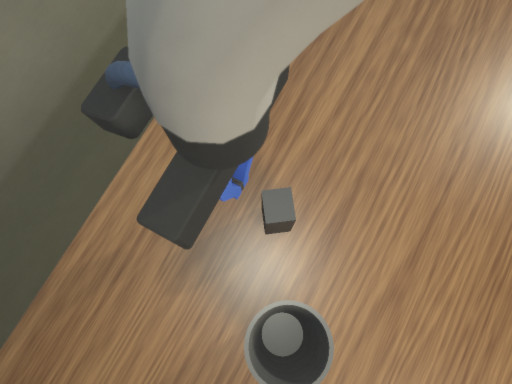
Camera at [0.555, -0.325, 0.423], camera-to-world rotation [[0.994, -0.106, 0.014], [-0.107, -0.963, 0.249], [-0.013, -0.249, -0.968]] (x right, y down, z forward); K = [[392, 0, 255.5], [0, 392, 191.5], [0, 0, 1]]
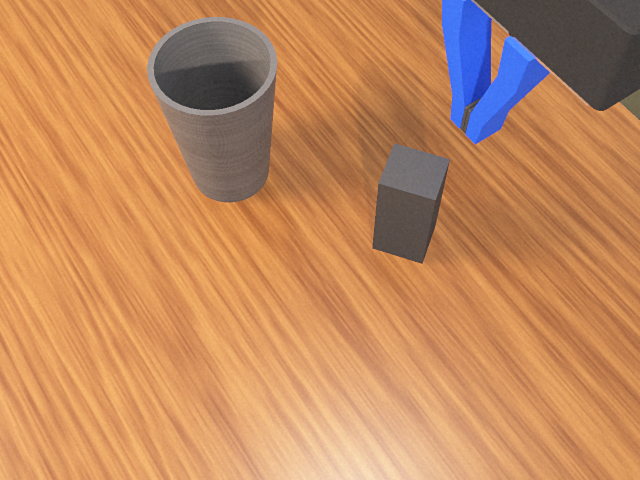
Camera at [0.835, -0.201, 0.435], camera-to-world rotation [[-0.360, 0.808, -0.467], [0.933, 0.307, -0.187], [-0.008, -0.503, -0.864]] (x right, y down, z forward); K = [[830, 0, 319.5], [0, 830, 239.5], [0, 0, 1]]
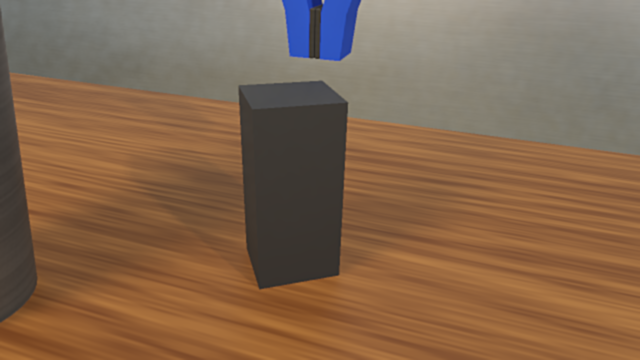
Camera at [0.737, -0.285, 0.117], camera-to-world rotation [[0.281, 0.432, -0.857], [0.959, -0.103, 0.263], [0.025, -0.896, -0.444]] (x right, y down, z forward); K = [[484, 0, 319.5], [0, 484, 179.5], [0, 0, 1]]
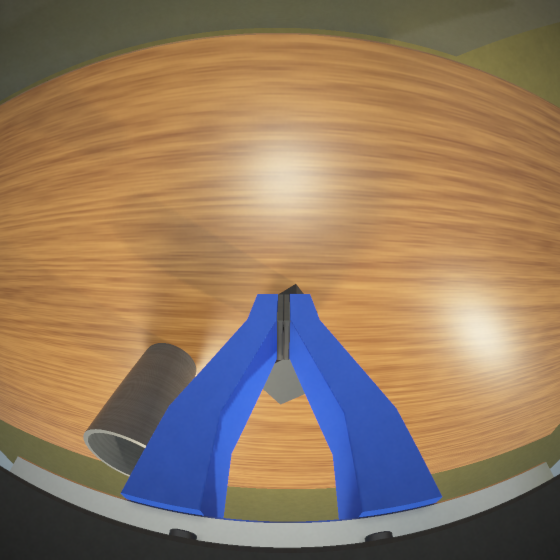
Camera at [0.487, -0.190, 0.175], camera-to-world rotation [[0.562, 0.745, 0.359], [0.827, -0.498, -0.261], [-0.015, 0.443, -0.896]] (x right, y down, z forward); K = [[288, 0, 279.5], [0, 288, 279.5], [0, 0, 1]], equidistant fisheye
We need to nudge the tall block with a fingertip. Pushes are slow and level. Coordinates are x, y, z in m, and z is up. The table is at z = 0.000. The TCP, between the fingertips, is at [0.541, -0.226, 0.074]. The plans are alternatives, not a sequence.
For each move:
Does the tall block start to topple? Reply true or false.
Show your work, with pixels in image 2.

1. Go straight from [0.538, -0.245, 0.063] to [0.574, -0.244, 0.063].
Center of mass: [408, 206]
Path: [441, 123] to [423, 173]
The push is 0.063 m up, and the edge of the base is 0.014 m past the center of mass.
Tipping takes table friction over about 0.2, and most tables have more.
Answer: true

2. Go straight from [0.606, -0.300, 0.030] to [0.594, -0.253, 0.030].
Center of mass: [408, 206]
Path: [308, 220] to [393, 229]
The push is 0.030 m up, and the edge of the base is 0.020 m past the center of mass.
Tipping takes table friction over about 0.7, and most tables have less.
Answer: false
